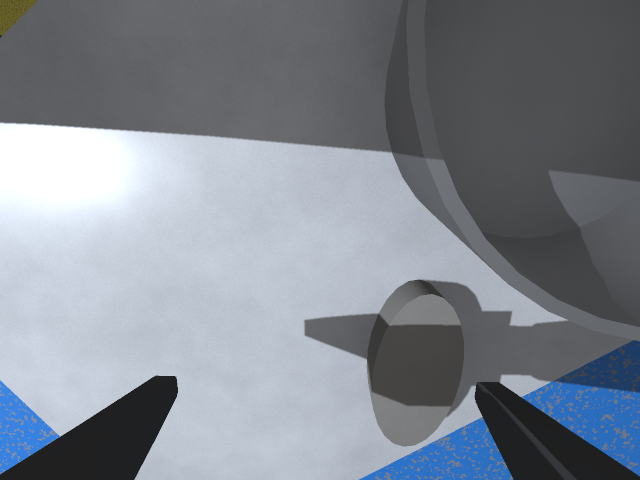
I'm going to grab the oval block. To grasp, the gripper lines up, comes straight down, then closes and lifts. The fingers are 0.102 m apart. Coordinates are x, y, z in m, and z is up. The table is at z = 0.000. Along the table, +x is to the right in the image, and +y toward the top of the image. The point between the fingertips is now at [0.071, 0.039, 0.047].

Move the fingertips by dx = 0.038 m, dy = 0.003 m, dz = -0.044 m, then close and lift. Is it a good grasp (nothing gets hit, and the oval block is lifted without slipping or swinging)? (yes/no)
yes
